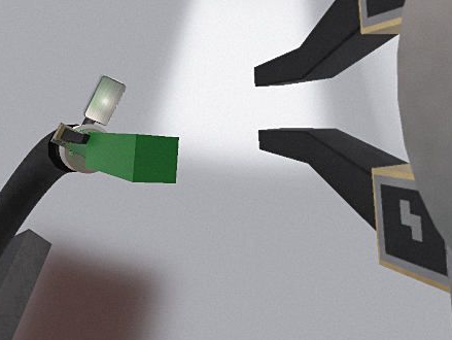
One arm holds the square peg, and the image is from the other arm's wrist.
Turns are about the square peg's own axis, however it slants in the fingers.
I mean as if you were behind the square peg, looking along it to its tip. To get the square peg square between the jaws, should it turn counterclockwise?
yes

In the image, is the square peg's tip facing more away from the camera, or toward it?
toward

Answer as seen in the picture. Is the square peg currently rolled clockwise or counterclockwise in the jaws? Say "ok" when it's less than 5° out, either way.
counterclockwise

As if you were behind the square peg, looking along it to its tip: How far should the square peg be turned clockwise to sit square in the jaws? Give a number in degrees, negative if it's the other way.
-22

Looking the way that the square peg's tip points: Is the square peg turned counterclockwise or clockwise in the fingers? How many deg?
clockwise, 22°
